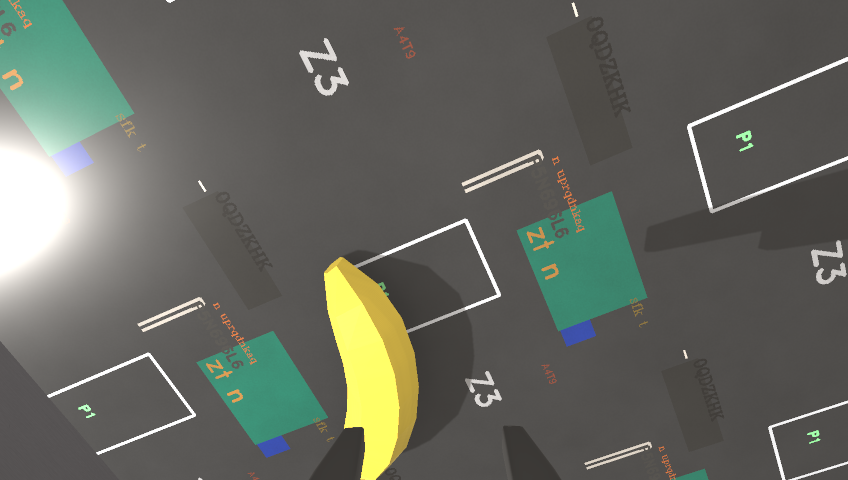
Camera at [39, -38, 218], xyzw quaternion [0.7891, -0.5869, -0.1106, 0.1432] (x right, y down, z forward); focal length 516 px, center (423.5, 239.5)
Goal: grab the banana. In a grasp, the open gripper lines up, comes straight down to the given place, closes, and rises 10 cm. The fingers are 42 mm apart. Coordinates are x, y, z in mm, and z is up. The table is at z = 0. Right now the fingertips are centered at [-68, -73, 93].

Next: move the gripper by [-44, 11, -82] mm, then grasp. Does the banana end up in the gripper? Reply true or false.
true

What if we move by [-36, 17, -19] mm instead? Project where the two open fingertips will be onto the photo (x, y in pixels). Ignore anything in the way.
[300, 466] and [416, 465]

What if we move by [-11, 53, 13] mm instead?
[165, 457] and [315, 455]
